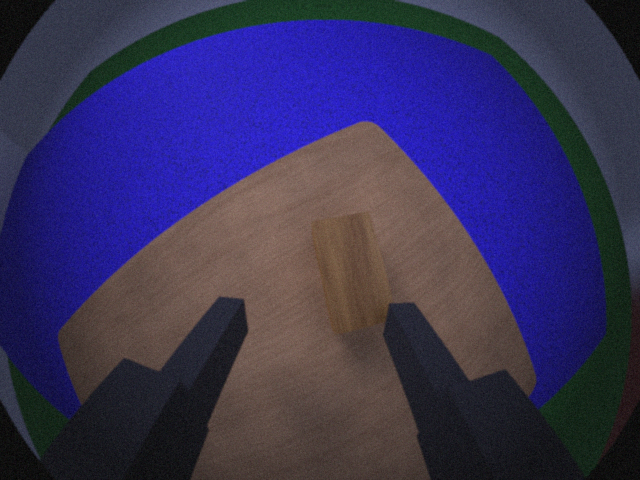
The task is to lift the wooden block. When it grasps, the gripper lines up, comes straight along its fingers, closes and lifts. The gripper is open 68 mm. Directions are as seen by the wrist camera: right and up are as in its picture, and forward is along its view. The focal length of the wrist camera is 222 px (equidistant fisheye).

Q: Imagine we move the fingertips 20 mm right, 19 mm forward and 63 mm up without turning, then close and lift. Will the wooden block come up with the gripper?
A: No.
